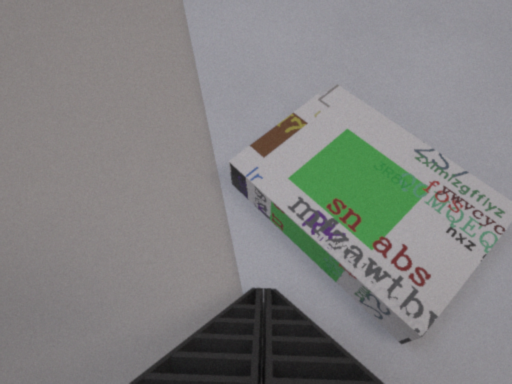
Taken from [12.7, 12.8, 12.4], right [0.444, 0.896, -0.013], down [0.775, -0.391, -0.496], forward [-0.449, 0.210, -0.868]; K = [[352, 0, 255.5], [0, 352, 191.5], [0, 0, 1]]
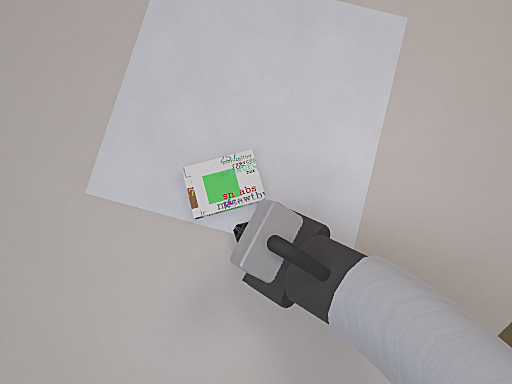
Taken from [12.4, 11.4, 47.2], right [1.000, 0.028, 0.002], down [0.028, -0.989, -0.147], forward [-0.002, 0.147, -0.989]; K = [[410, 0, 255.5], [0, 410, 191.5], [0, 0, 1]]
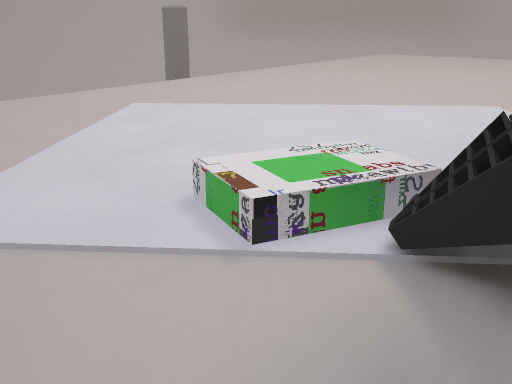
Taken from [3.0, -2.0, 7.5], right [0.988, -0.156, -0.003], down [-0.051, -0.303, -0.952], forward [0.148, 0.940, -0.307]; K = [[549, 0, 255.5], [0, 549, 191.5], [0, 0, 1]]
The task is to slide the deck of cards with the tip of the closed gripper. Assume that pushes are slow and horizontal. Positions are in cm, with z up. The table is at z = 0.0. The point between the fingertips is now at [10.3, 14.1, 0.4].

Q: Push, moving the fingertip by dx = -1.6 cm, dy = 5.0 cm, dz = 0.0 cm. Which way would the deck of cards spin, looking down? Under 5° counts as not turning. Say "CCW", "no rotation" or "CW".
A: no rotation
